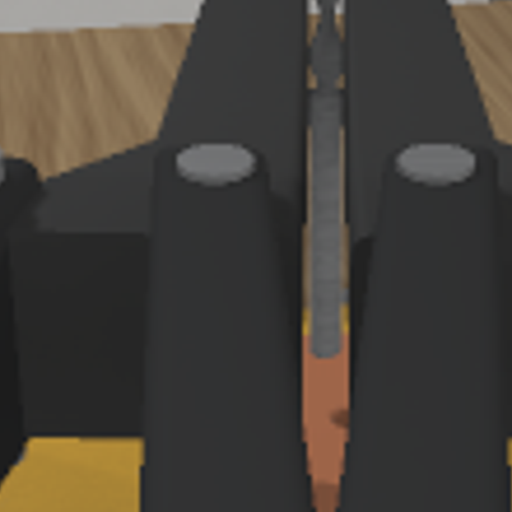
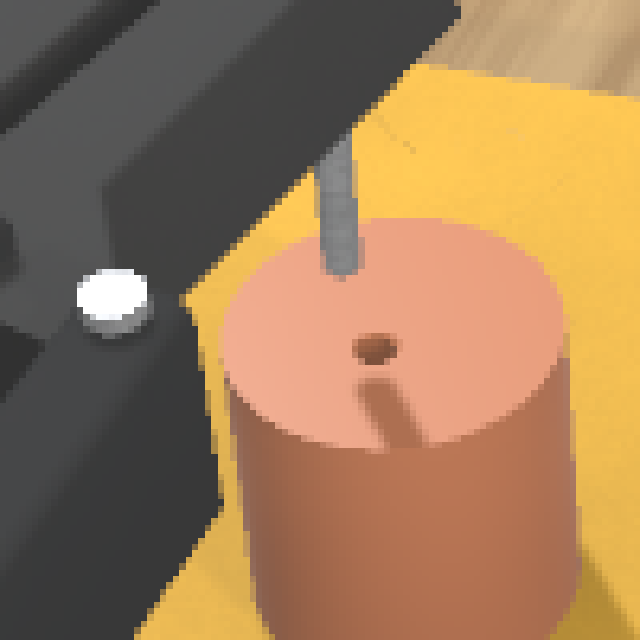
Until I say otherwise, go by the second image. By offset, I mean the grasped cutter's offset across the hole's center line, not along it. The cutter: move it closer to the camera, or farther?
Closer
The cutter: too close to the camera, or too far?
Too far
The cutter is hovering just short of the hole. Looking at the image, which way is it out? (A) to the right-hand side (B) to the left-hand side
B
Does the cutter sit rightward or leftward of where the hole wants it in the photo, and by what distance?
Leftward, 1.9 mm
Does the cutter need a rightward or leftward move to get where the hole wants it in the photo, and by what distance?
Rightward, 1.9 mm
